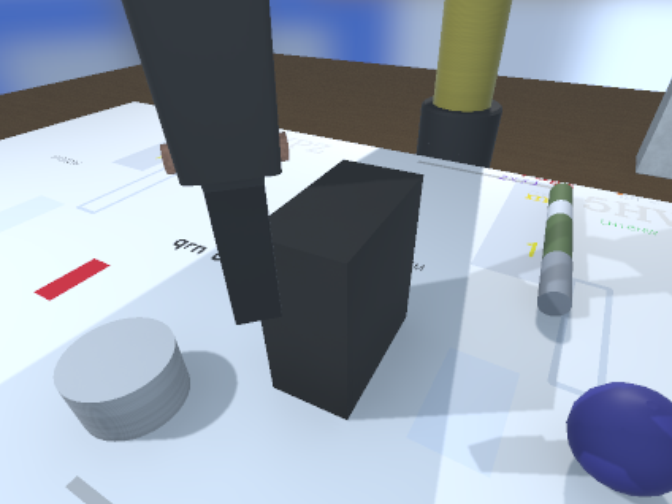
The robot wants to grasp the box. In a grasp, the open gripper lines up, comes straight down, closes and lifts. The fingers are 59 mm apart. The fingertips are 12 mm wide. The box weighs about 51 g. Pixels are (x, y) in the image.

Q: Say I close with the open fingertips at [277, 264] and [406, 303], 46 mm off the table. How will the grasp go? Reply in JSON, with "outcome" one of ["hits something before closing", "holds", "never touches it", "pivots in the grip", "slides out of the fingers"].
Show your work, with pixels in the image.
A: Way in: clear.
The fingers overlap it by 34 mm from their tips.
Width at the pads: 36 mm
Once gripped, the pads press on it head-on.
Weight: about 51 g
Center of mass: [345, 285], 6 mm horizontally from the middle of where it's gripped
The pads can hold that.
Answer: {"outcome": "holds"}
